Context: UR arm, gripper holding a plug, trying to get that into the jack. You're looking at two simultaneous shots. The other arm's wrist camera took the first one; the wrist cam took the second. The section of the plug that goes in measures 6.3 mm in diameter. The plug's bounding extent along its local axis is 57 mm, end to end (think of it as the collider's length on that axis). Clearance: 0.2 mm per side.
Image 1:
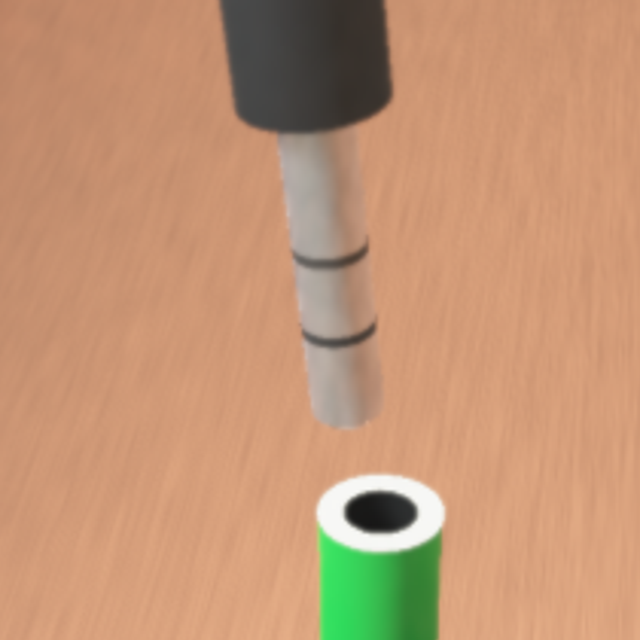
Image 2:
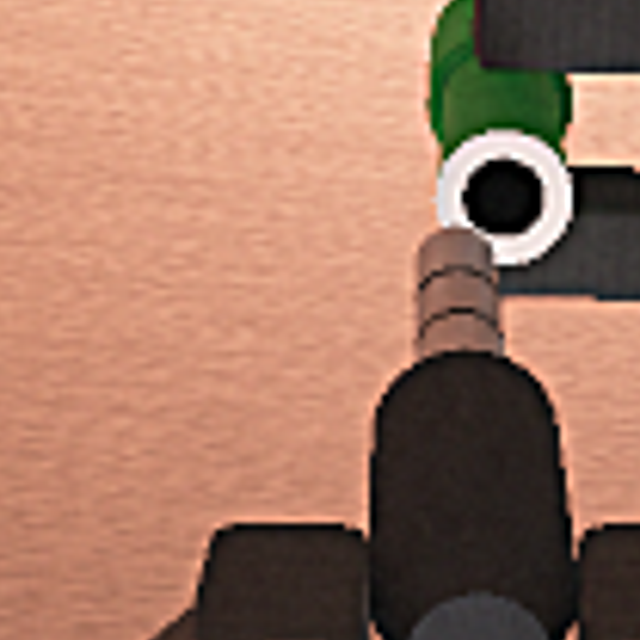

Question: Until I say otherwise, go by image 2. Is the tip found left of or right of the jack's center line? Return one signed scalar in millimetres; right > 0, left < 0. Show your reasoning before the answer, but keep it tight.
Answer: Tip at (455, 258), jack at (503, 198)
Gap along the axis ≈ 7.6 mm
Pushed straight in, it lands at (455, 230)
Its miss has a component of 48.3 px left
Scale that way ≈ 12.31 px/mm
Offset = 48.3 / 12.31 = 3.9 mm
So: -3.9

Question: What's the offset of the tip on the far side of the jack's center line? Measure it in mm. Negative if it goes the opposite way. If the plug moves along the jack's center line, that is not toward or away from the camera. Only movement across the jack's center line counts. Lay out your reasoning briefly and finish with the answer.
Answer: Image 2: tip at (455, 258), jack at (503, 198)
Image 1: tip at (349, 415), jack at (380, 512)
Let g be the gap along the axis, d the offset away from image 2's camera, and s the offset to the right in image 2
s ≈ -3.9 mm
In image 2 it looks 4.6 mm out along the axis: 0.27 g + 0.96 d + 0.03 s = 4.6
In image 1 it looks 8.4 mm out along the axis: 0.81 g - 0.02 d - 0.59 s = 8.4
Solving: g = 7.6 mm, d = 2.8 mm
So: 2.8

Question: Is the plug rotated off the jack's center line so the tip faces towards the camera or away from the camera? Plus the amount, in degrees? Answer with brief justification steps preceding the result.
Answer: If it were straight, the plug would be seen about 17° from end-on
It's seen about 23° from end-on
Its tail end leans 23 - 17 = 6° away from the camera, so its tip points towards the camera
So: Towards, 6°

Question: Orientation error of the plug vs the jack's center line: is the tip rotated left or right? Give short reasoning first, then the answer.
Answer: Tip at (455, 258)
50 mm back along its center line: (474, 592)
If it were straight, that would be at (448, 518)
The difference has a component of 24.9 px right
At about 17.22 px/mm, that's 24.9 / 17.22 = 1.4 mm
Its tail end leans asin(1.4 / 50) = 2° that way, so its tip points left
So: Left
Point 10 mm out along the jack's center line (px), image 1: (382, 416)
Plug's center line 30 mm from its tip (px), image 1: (313, 99)
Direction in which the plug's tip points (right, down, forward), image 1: [0.09, 0.84, 0.54]
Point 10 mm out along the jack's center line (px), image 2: (505, 233)
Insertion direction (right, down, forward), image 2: [0.00, -0.19, 0.98]
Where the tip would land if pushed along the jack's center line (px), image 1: (349, 486)

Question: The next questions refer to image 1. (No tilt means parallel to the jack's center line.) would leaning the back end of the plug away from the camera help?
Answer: yes
